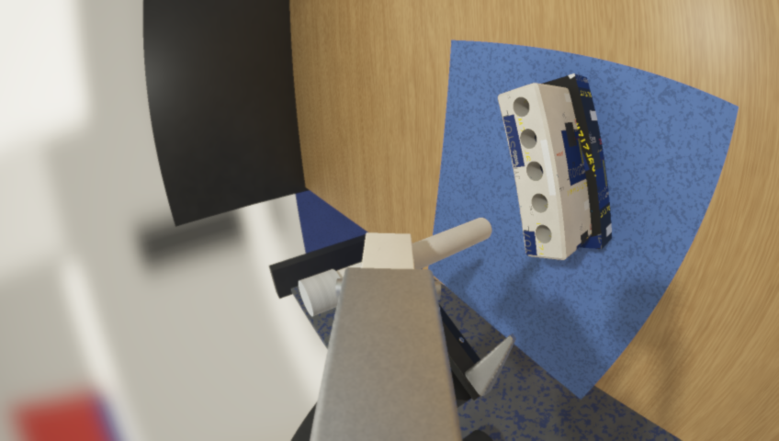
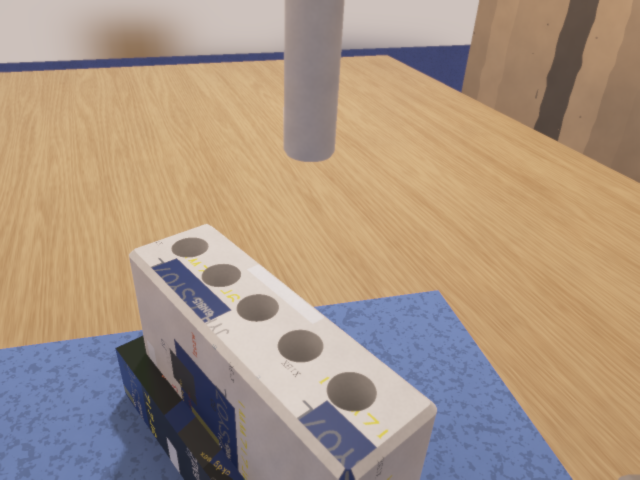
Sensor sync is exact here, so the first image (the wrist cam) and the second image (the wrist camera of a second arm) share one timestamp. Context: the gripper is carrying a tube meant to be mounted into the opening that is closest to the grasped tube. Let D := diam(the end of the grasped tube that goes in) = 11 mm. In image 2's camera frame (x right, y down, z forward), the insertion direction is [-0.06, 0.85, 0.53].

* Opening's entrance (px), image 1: (539, 203)
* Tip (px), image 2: (309, 152)
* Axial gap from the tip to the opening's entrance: 5.61 cm
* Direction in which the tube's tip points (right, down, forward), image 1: [0.83, -0.26, 0.49]
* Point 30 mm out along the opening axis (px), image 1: (513, 215)
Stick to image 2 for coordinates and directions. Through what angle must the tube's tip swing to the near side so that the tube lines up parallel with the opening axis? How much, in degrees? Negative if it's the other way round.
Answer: 0
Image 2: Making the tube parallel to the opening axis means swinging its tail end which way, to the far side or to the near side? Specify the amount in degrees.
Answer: 0°
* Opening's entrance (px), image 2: (300, 345)
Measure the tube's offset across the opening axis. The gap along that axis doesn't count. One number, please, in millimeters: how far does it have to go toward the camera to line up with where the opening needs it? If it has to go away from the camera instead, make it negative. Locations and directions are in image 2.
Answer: +0.7 mm
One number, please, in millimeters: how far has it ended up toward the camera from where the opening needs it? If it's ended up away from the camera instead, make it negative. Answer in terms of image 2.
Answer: -0.7 mm
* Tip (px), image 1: (484, 227)
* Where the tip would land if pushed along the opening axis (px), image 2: (301, 343)
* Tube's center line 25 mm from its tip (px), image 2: (313, 30)
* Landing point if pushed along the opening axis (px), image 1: (540, 202)
